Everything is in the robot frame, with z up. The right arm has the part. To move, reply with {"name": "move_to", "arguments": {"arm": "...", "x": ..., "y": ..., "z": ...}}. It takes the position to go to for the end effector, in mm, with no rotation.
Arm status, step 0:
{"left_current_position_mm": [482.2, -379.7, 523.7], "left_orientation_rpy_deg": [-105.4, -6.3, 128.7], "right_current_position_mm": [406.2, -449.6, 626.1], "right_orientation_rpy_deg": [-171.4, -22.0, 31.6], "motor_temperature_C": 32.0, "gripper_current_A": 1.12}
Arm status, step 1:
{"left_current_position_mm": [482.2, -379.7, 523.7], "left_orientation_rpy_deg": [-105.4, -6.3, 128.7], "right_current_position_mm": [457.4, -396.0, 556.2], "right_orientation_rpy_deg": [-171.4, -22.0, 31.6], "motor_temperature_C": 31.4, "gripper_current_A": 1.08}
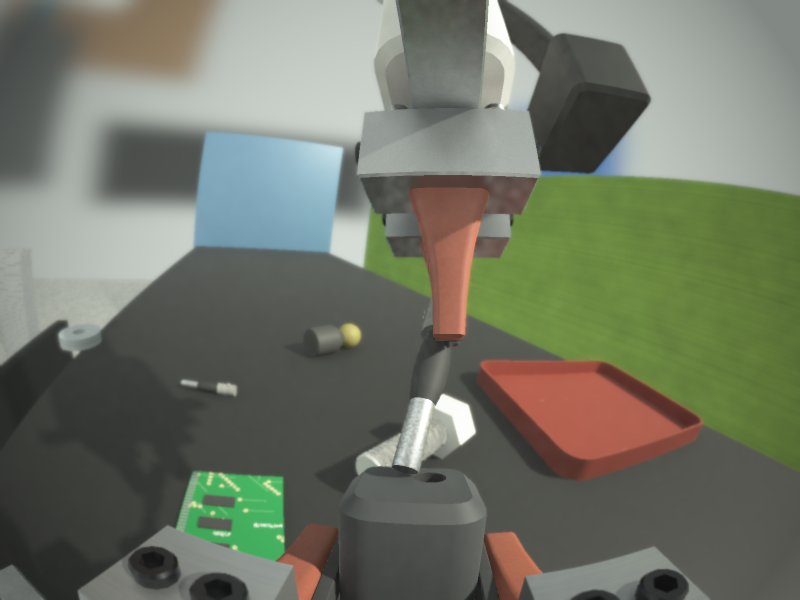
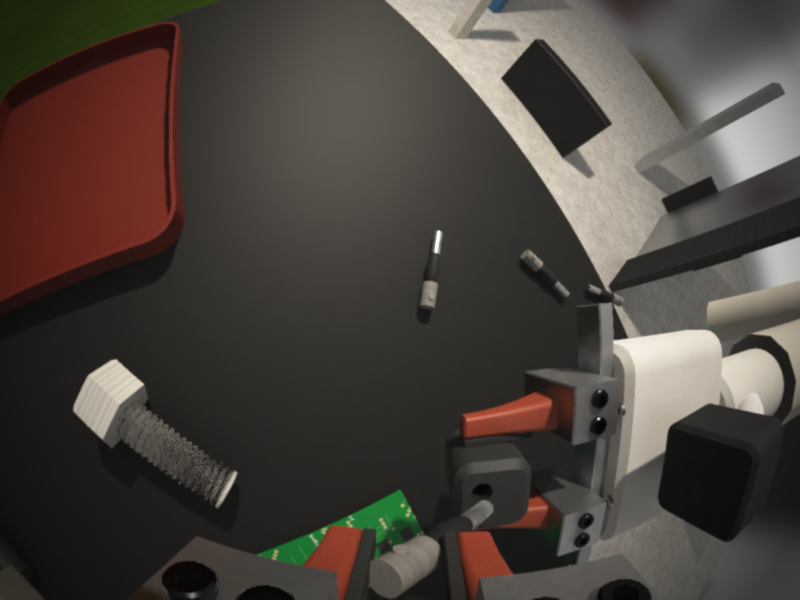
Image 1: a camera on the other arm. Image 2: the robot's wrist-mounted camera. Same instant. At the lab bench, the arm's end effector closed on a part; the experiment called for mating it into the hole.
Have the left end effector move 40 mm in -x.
{"name": "move_to", "arguments": {"arm": "left", "x": 442.2, "y": -379.7, "z": 523.7}}
